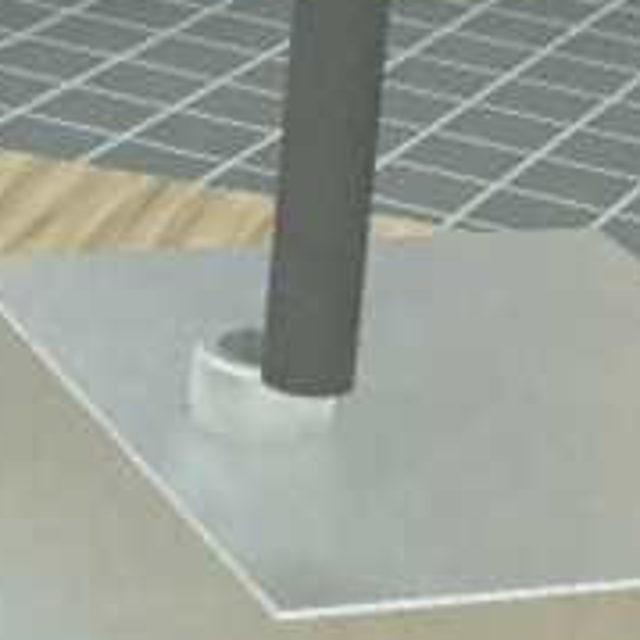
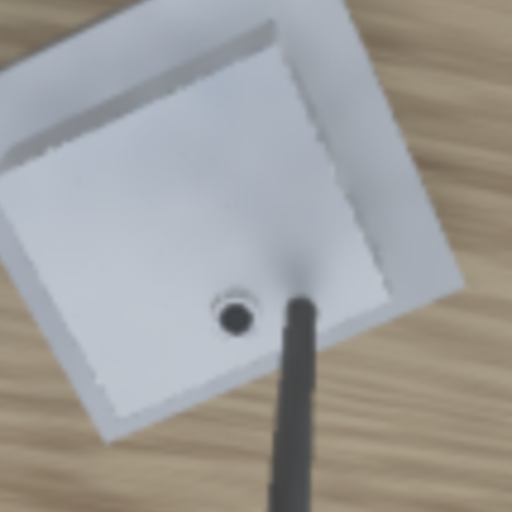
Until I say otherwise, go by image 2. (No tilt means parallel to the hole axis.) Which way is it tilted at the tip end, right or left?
right
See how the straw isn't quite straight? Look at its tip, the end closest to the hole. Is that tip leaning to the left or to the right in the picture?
Right
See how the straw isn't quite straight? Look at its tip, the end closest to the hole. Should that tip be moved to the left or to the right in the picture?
Left
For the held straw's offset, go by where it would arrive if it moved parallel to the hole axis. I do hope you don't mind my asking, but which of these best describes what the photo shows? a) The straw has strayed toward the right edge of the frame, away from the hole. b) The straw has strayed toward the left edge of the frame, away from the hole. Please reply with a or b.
a
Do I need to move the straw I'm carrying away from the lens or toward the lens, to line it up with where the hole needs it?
I need to move it away from the lens.
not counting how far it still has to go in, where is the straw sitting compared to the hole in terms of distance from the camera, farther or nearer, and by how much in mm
nearer, 2.8 mm
